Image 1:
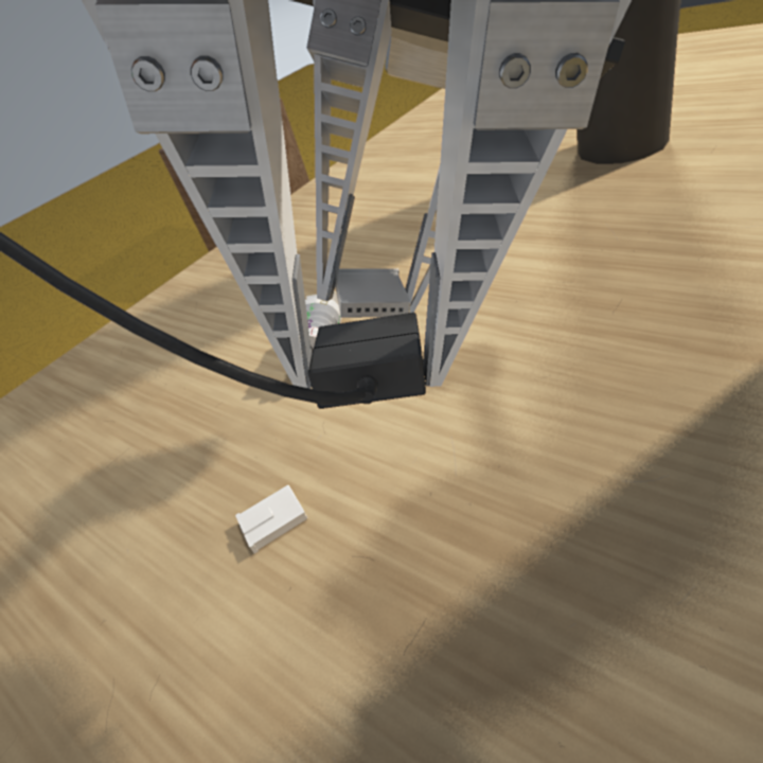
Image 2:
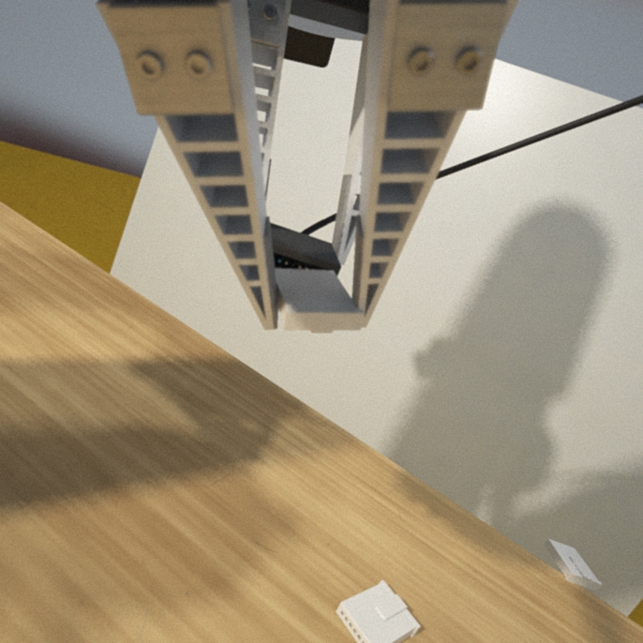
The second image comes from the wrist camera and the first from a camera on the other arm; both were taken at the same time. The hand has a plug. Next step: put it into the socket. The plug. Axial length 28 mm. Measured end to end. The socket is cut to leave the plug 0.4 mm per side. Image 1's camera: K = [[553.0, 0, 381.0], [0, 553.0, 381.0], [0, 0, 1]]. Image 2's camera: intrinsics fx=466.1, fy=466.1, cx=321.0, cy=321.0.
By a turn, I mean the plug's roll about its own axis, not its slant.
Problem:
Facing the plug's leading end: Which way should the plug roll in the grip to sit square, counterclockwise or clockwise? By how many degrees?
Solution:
10.3° clockwise
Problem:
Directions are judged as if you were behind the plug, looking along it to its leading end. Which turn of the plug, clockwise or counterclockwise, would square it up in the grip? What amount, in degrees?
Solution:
10.3° counterclockwise
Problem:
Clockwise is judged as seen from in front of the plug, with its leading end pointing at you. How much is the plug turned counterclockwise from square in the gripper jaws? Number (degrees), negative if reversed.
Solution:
+10.3
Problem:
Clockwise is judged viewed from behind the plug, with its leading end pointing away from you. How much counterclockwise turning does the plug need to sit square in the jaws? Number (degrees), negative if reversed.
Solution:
+10.3
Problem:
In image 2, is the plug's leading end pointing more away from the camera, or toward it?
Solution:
Away
